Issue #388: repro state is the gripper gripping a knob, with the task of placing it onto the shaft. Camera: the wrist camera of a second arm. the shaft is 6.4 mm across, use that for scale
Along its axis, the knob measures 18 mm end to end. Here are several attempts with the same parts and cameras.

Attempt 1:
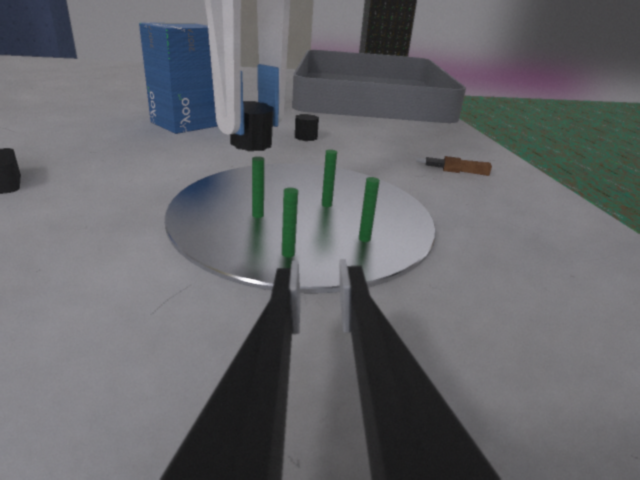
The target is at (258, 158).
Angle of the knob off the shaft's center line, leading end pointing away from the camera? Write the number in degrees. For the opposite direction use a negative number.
4

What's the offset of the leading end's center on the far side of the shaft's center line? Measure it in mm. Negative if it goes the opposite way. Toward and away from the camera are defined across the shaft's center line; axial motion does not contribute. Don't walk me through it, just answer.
-3

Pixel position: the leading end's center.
(251, 143)

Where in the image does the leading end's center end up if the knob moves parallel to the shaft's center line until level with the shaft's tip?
(251, 160)

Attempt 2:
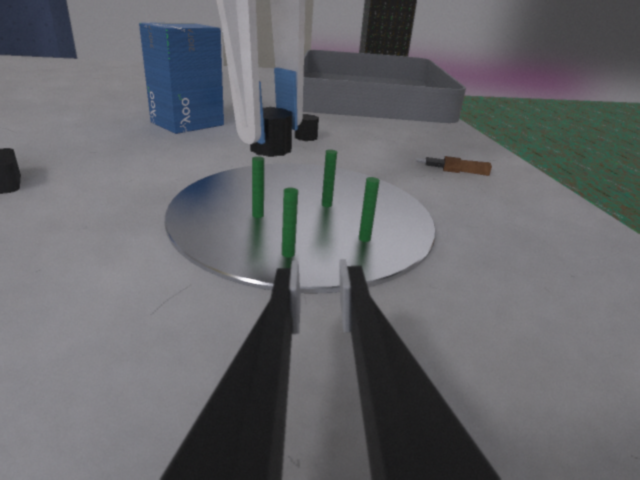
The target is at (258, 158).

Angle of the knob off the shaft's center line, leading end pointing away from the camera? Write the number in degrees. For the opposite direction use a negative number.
2

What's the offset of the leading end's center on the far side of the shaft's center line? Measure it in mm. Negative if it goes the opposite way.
-6

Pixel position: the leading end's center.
(271, 149)

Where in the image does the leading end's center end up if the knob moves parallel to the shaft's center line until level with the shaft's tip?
(270, 163)

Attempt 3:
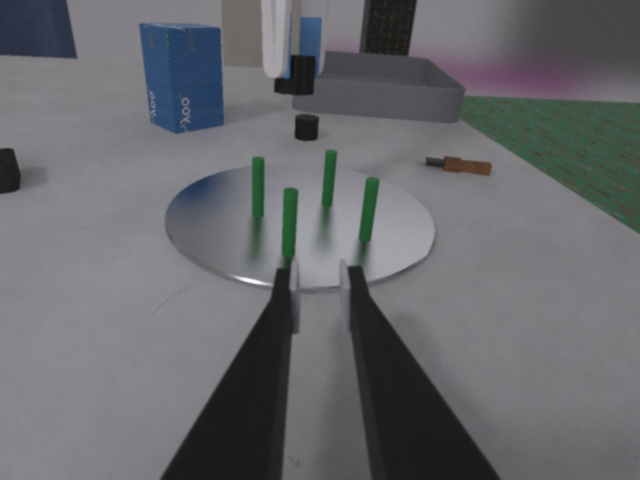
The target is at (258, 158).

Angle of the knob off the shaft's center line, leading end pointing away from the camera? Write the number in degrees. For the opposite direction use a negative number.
-5

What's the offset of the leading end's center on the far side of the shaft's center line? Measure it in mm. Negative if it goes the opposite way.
17

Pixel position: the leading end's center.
(293, 92)

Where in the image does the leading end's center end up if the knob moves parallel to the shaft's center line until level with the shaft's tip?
(291, 149)

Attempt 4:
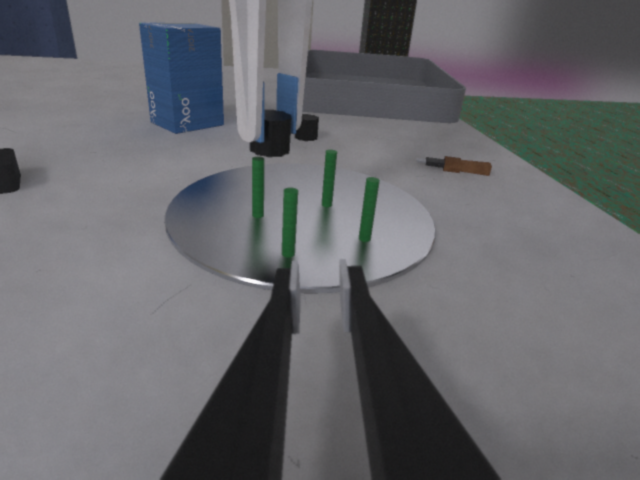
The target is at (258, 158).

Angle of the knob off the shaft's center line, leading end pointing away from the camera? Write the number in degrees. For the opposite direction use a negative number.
1

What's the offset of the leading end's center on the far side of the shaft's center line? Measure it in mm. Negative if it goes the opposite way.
1

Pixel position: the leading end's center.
(269, 150)

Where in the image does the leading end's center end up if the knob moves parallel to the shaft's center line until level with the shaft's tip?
(269, 158)

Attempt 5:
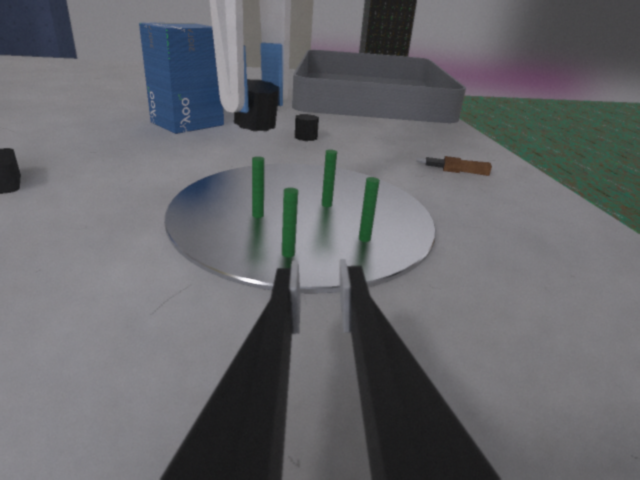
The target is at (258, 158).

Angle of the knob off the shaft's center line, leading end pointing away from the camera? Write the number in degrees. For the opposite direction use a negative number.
6

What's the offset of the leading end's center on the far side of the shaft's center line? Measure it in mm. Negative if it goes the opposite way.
-1

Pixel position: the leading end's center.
(255, 123)

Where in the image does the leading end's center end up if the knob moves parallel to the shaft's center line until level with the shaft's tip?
(255, 159)
